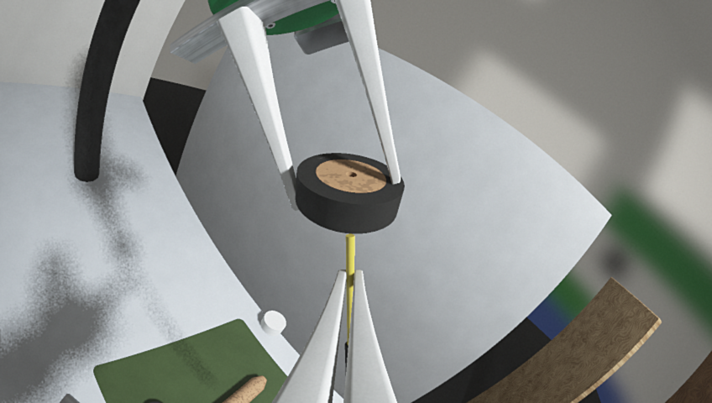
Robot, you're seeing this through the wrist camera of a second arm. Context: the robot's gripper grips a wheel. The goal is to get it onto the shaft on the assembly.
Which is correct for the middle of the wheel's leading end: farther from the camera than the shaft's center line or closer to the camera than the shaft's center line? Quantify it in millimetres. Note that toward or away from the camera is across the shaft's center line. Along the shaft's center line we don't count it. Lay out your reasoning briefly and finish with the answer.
Leading end at (346, 202), shaft at (350, 235)
Gap along the axis ≈ 12.3 mm
Pushed straight on, it lands at (346, 234)
Its miss has a component of 1.6 px farther from the camera
Scale that way ≈ 1.03 px/mm
Offset = 1.6 / 1.03 = 1.6 mm
Answer: farther, 1.6 mm

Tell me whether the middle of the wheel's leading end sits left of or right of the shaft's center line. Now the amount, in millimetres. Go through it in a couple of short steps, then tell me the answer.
Leading end at (346, 202), shaft at (350, 235)
Gap along the axis ≈ 12.3 mm
Pushed straight on, it lands at (346, 234)
Its miss has a component of 3.2 px left
Scale that way ≈ 2.69 px/mm
Offset = 3.2 / 2.69 = 1.2 mm
Answer: left, 1.2 mm

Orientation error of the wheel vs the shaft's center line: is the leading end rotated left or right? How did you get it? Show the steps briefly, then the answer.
Leading end at (346, 202)
10 mm back along its center line: (350, 178)
If it were straight, that would be at (346, 175)
The difference has a component of 4.2 px right
At about 2.88 px/mm, that's 4.2 / 2.88 = 1.5 mm
Its rear end leans asin(1.5 / 10) = 9° that way, so its leading end points left
Answer: left

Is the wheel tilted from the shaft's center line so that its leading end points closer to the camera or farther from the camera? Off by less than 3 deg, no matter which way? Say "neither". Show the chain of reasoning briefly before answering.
If it were straight, the wheel would be seen about 74° from end-on
It's seen about 58° from end-on
Its rear end leans 74 - 58 = 16° closer to the camera, so its leading end points farther from the camera
Answer: farther
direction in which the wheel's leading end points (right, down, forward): [-0.16, 0.84, 0.52]
